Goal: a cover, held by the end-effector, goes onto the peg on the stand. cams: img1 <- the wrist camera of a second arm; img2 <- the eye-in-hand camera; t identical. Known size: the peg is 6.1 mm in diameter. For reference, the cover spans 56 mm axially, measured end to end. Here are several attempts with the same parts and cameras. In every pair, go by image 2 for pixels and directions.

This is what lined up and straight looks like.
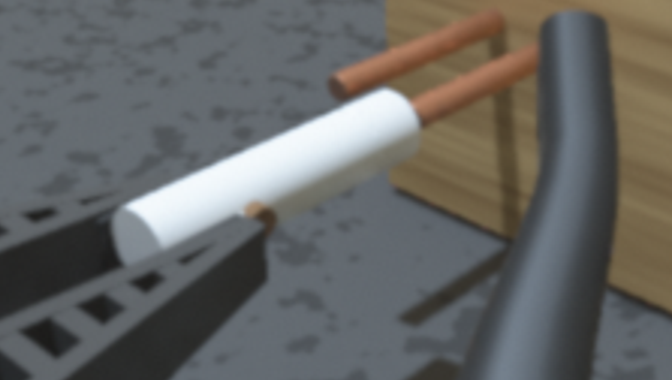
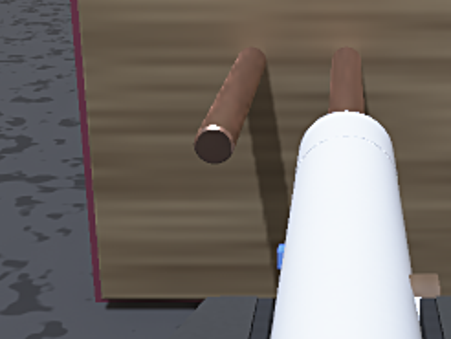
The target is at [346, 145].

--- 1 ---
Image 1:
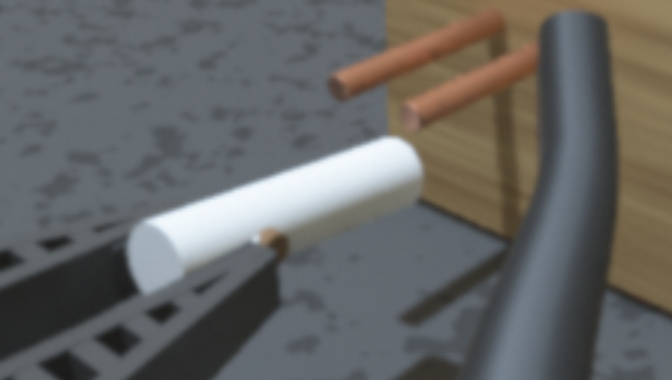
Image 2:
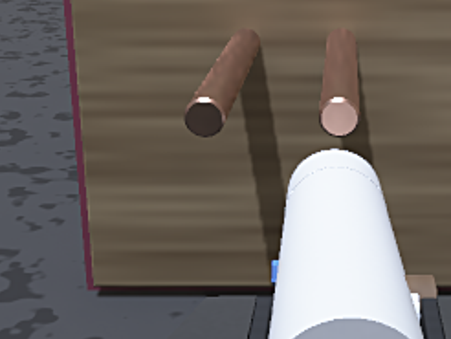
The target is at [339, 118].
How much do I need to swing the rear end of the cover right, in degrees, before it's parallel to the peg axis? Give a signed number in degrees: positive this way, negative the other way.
-2

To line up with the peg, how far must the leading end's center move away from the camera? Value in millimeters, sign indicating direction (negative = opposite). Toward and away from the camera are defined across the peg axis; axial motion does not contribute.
-10.8

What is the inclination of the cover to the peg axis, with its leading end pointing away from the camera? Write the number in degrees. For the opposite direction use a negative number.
8
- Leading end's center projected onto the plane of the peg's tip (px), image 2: [334, 187]
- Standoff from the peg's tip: 2.8 mm
